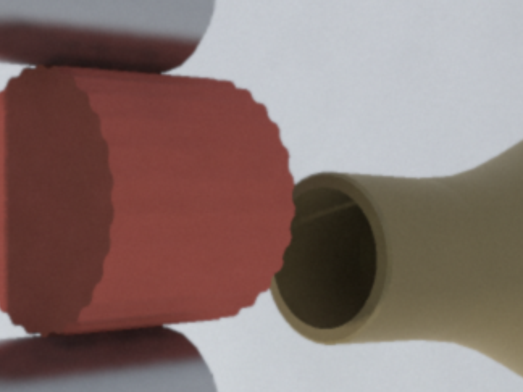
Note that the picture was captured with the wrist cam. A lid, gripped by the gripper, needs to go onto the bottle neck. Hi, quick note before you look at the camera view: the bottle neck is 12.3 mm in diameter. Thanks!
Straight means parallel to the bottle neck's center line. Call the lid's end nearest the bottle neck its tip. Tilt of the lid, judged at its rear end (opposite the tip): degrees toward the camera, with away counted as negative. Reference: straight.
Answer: 3°
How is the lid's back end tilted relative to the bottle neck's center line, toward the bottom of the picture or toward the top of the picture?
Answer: down
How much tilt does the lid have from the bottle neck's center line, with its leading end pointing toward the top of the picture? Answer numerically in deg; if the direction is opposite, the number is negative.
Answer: +2
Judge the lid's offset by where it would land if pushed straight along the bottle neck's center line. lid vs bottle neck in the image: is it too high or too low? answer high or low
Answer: high
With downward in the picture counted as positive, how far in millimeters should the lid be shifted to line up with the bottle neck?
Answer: +4 mm
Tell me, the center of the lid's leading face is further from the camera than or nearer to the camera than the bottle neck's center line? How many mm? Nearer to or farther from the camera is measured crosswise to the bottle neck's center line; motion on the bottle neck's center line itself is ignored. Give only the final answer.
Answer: further, 4 mm
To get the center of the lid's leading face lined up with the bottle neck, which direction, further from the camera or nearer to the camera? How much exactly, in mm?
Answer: nearer, 4 mm
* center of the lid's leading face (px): (205, 199)
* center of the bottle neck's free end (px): (321, 257)
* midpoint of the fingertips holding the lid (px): (175, 199)
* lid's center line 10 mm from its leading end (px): (88, 199)
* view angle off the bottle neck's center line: 45°
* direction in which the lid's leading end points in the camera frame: [0.84, 0.00, 0.55]
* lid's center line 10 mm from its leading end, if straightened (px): (84, 193)
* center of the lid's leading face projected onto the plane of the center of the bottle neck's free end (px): (286, 202)
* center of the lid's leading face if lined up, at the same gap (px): (238, 257)
